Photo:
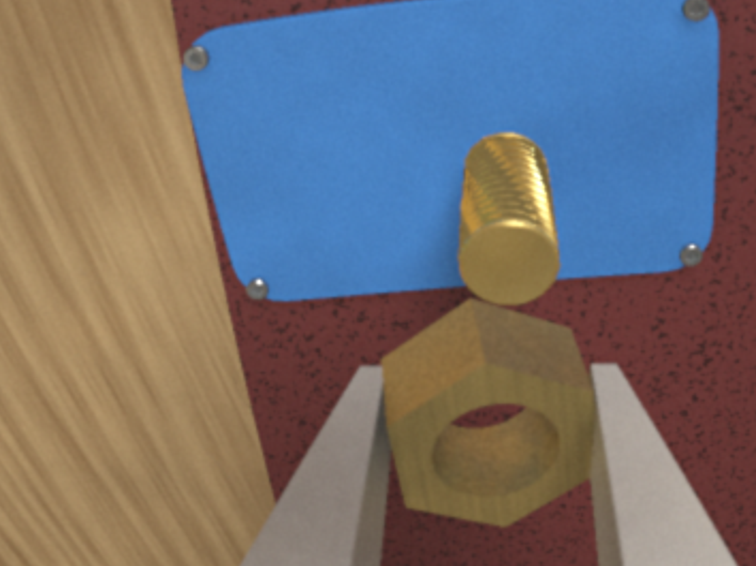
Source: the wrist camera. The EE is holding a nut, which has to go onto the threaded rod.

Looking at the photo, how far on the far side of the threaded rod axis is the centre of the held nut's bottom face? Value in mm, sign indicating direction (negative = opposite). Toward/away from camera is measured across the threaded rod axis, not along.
8
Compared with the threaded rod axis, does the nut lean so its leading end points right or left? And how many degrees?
Left, 8°
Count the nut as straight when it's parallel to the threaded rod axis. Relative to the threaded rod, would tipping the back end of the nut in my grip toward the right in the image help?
No
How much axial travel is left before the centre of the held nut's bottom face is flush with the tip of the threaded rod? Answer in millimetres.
26 mm
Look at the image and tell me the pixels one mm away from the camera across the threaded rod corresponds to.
4.4
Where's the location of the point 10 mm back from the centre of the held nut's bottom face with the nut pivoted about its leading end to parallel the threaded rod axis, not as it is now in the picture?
(481, 423)
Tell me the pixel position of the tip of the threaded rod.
(509, 266)
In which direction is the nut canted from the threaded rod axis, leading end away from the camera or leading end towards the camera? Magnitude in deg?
0°
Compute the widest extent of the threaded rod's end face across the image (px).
95 px
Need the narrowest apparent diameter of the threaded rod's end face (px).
79 px
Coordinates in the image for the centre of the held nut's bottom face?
(481, 384)
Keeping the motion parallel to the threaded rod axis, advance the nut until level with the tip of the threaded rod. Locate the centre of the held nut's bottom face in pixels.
(482, 300)
